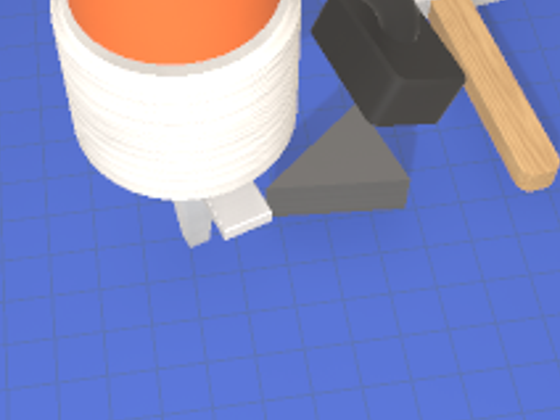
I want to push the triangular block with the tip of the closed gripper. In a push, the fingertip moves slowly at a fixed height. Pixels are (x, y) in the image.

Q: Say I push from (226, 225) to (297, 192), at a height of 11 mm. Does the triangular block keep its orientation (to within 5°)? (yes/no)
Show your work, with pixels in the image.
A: In the image, it goes mostly right.
The center of mass is at (343, 170).
The push's line passes through the center of mass.
Pushing right, through the center of mass, slides it with almost no turn.
Answer: yes
